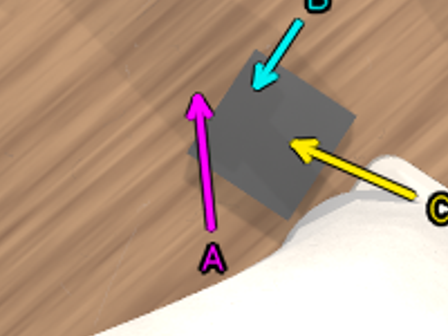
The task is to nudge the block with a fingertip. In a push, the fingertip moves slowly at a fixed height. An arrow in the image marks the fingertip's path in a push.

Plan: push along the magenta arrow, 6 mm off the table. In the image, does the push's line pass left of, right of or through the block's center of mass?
Left of it

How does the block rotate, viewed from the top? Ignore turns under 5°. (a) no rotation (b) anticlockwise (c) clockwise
c
